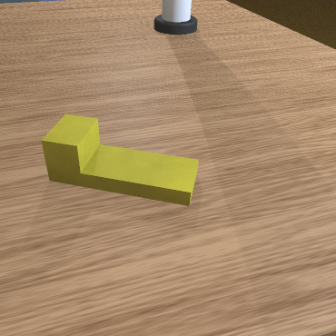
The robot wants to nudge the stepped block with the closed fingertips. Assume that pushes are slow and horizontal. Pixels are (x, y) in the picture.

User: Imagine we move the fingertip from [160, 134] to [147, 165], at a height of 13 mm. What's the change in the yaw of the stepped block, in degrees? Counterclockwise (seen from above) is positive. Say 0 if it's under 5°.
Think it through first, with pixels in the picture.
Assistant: In the picture, it goes mostly down.
The center of mass is at [108, 161].
The push's line passes right of the center of mass.
Pushing down, right of the center of mass, turns it clockwise.
Answer: -19
